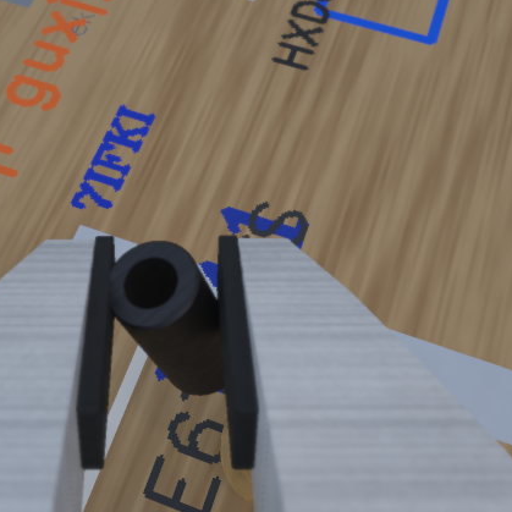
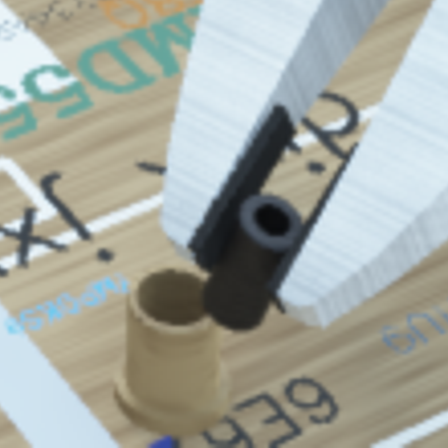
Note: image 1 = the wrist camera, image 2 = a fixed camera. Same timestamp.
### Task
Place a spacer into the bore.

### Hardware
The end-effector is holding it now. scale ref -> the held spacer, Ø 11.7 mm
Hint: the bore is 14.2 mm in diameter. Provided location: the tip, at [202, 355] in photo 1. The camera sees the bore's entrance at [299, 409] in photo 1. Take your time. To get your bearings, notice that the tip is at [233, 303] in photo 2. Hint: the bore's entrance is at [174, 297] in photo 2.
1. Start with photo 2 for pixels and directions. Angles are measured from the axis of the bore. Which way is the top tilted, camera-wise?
Toward the camera.

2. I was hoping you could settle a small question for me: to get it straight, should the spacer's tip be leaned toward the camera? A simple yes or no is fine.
Yes
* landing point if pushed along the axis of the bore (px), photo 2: [230, 349]
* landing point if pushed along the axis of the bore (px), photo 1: [199, 381]
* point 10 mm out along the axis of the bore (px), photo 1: [309, 387]
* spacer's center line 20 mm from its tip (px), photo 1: [161, 298]

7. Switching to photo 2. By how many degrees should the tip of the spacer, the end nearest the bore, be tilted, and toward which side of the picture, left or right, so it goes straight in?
14° to the right

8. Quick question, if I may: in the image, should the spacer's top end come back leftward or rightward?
It should come back 14° leftward.
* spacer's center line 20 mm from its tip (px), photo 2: [264, 236]

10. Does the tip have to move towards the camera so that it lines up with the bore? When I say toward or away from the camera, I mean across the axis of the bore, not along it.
no
